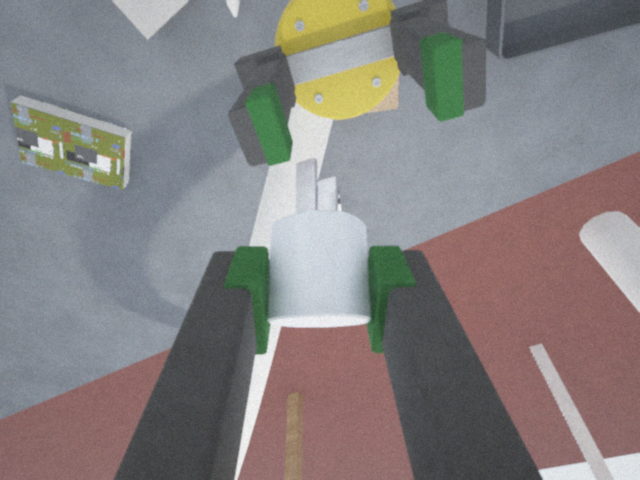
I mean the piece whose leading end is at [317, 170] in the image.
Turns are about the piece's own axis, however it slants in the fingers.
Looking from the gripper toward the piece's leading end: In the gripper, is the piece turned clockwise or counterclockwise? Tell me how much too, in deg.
31.2° counterclockwise
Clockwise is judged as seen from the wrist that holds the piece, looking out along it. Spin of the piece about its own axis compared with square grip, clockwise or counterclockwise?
counterclockwise
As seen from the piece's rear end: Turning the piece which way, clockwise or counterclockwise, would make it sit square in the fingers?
clockwise
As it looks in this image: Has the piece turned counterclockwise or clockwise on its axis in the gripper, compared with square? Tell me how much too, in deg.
31.2° counterclockwise
